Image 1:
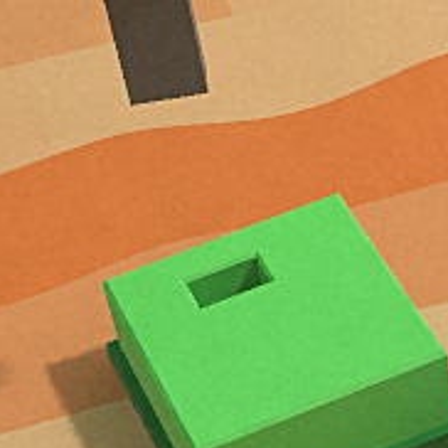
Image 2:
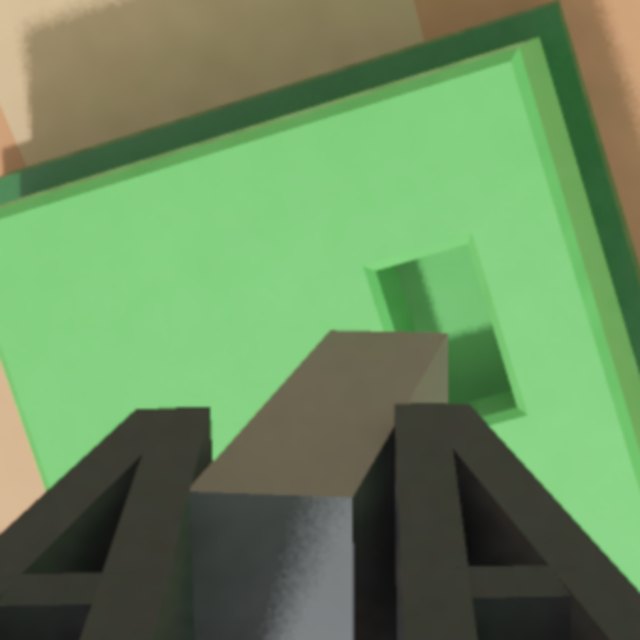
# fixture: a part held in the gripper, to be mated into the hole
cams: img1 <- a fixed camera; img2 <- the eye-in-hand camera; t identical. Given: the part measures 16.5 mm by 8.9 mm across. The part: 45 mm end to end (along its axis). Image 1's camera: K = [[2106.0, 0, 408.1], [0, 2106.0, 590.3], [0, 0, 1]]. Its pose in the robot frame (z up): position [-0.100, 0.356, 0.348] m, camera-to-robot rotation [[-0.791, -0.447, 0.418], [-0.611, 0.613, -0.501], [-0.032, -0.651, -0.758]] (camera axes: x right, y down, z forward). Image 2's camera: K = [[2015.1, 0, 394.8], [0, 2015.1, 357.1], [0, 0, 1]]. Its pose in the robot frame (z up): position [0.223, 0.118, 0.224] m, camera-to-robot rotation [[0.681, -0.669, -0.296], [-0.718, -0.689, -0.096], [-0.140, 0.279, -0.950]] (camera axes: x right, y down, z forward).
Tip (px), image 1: (168, 86)
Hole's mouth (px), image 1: (227, 279)
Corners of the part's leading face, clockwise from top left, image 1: (129, 80), (206, 68), (208, 93), (130, 105)
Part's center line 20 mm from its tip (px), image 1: (149, 6)
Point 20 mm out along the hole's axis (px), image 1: (212, 213)
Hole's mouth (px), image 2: (445, 340)
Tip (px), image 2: (388, 438)
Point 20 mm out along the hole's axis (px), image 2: (414, 383)
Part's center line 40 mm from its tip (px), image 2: (289, 610)
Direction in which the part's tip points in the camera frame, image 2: [0.14, -0.20, 0.97]
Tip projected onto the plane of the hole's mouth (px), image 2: (476, 311)
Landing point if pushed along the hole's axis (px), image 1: (213, 272)
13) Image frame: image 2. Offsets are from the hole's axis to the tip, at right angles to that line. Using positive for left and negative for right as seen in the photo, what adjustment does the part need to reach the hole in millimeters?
+3.2 mm
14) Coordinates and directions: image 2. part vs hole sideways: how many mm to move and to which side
3.2 mm, left
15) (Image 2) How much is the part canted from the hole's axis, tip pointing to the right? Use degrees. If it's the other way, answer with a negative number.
-2
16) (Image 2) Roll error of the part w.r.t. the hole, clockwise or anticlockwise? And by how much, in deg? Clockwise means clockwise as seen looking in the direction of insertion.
Clockwise, 18°
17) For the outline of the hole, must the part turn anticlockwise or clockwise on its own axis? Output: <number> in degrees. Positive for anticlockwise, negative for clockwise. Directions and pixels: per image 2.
+18
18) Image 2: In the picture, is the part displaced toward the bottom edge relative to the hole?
No
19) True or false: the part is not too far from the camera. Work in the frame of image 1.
False
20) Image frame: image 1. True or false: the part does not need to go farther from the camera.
True
